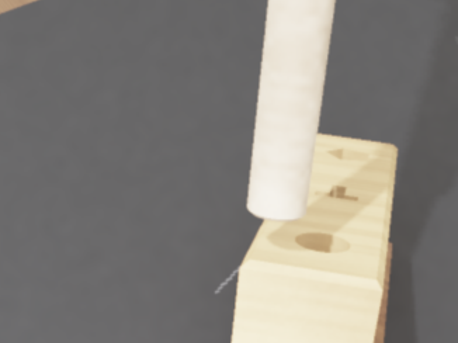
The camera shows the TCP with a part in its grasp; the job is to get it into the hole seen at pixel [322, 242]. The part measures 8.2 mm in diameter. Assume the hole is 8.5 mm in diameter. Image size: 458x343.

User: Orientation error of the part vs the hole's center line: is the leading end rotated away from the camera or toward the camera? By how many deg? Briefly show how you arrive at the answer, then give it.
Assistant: Leading end at (276, 212)
20 mm back along its center line: (294, 63)
If it were straight, that would be at (294, 63)
The difference has a component of 0.1 px toward the camera
At about 1.31 px/mm, that's 0.1 / 1.31 = 0.1 mm
Its rear end leans asin(0.1 / 20) = 0° that way
Answer: 0°
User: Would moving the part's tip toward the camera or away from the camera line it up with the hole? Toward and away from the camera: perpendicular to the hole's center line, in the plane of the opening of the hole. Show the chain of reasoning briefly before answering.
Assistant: Leading end at (276, 212), hole at (322, 242)
Gap along the axis ≈ 6.9 mm
Pushed straight in, it lands at (270, 259)
Its miss has a component of 23.2 px toward the camera
Scale that way ≈ 2.4 px/mm
Offset = 23.2 / 2.4 = 9.7 mm
Answer: away
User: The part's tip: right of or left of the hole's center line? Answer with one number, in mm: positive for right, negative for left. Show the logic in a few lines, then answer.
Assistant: Leading end at (276, 212), hole at (322, 242)
Gap along the axis ≈ 6.9 mm
Pushed straight in, it lands at (270, 259)
Its miss has a component of 49.2 px left
Scale that way ≈ 6.84 px/mm
Offset = 49.2 / 6.84 = 7.2 mm
Answer: -7.2
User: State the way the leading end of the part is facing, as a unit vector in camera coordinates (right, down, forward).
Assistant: [-0.09, 0.88, 0.46]
